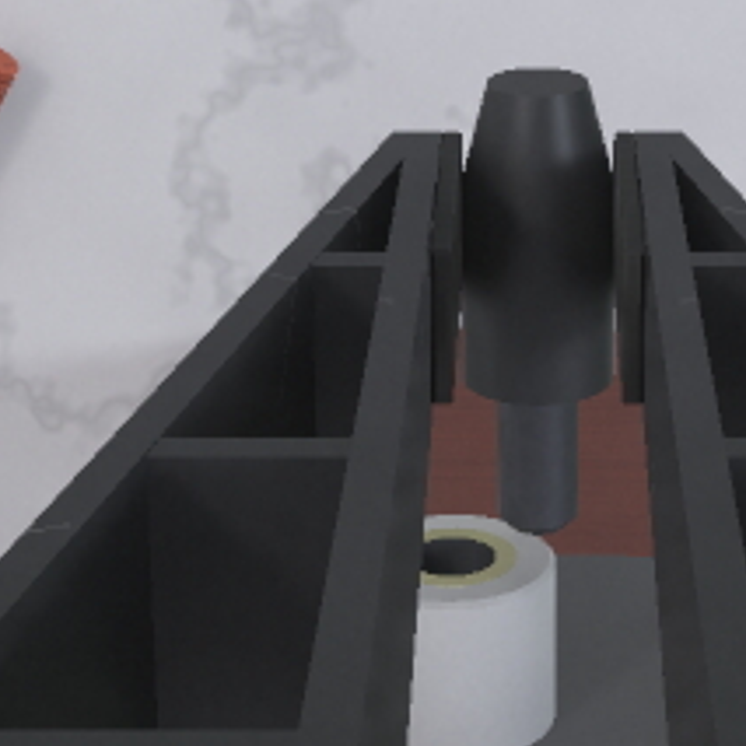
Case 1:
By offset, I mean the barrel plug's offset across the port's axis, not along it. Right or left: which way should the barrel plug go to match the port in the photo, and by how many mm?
Left, 6.0 mm

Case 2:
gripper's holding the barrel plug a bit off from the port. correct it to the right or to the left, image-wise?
to the left

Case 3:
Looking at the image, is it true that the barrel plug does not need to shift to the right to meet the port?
Yes
